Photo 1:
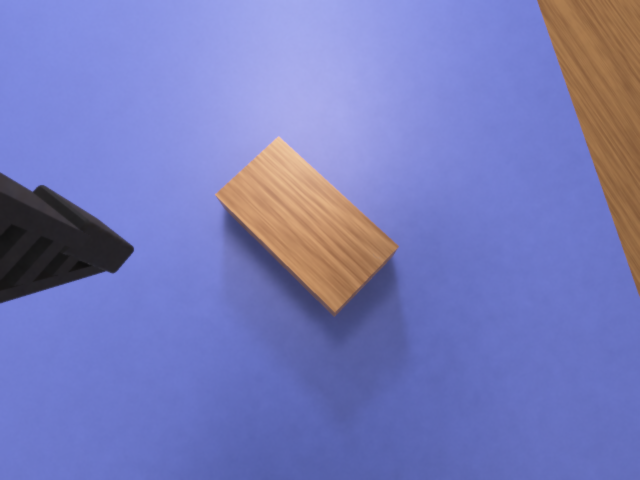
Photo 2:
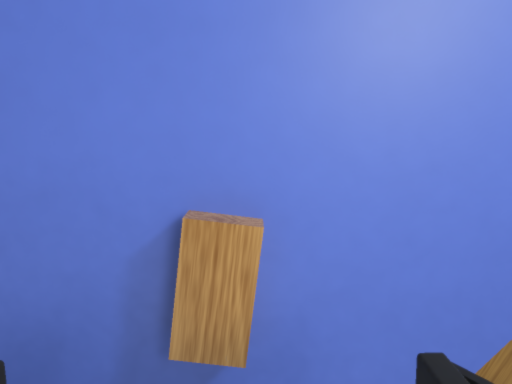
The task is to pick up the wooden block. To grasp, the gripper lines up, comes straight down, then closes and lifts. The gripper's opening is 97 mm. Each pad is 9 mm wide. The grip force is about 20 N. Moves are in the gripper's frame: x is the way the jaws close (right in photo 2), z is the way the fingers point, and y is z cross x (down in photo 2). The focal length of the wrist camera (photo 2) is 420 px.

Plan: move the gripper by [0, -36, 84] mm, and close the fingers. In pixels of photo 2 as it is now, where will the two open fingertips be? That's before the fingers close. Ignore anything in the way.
[113, 183] and [343, 180]

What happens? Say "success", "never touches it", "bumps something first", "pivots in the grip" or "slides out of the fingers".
never touches it

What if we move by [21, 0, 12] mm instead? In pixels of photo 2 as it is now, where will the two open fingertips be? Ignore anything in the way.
[111, 352] and [474, 346]

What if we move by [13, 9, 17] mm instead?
[90, 373] and [435, 367]
